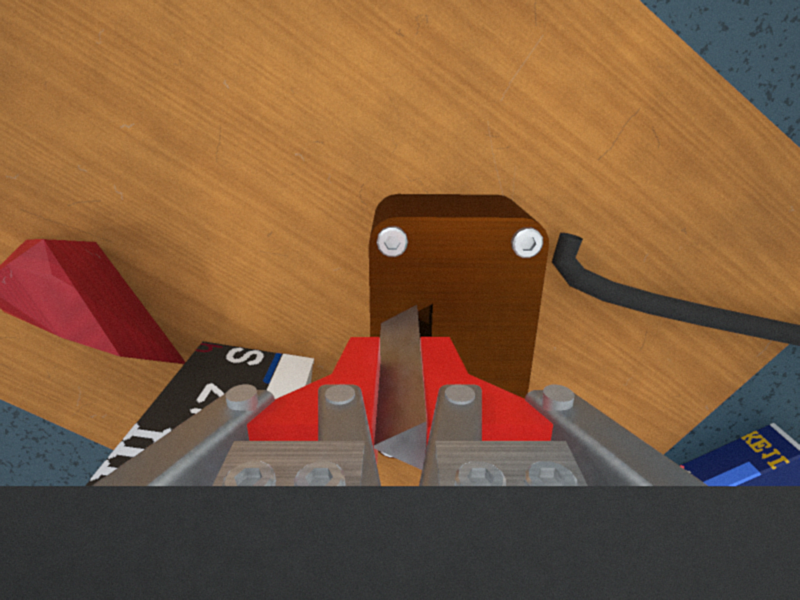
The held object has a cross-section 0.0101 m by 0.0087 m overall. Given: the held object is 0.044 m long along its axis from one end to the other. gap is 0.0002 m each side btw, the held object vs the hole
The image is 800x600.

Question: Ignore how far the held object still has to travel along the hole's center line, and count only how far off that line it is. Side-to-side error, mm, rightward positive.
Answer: -3.7 mm
